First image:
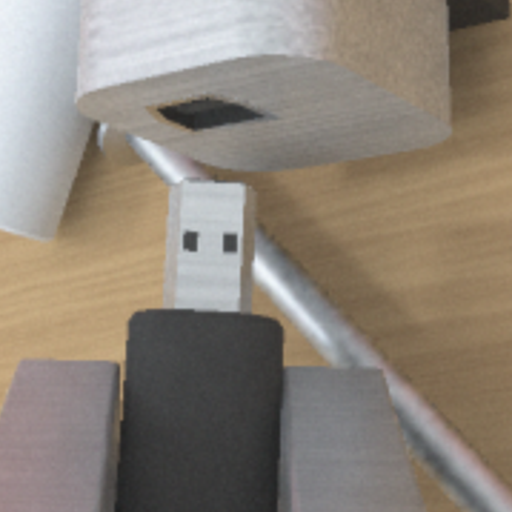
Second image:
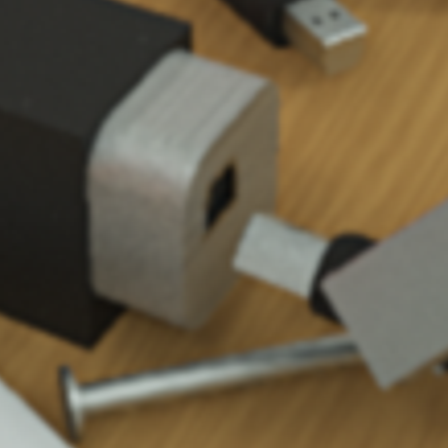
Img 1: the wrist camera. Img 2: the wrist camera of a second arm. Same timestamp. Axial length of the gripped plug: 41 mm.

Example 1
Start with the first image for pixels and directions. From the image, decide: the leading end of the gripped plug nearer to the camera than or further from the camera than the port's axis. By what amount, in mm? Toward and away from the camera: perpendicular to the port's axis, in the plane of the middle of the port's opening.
Further, 4.3 mm

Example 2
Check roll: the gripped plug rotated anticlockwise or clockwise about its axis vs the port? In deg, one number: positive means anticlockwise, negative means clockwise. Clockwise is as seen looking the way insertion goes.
-36.7

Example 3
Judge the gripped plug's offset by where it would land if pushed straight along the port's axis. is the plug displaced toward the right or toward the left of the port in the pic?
toward the right
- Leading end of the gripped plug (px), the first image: (213, 188)
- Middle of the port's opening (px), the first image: (206, 113)
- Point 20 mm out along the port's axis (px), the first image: (201, 334)
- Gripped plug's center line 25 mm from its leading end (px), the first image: (198, 469)
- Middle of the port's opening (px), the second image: (220, 194)
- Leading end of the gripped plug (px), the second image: (252, 239)
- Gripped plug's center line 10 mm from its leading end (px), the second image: (318, 266)
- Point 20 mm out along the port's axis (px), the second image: (356, 244)
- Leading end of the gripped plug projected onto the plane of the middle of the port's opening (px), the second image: (213, 225)
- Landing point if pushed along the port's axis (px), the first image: (214, 127)

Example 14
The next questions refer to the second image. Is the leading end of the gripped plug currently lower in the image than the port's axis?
Yes

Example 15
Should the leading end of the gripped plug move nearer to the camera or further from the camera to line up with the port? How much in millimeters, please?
Nearer, 1.3 mm

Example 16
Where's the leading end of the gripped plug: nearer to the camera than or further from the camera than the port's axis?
Further
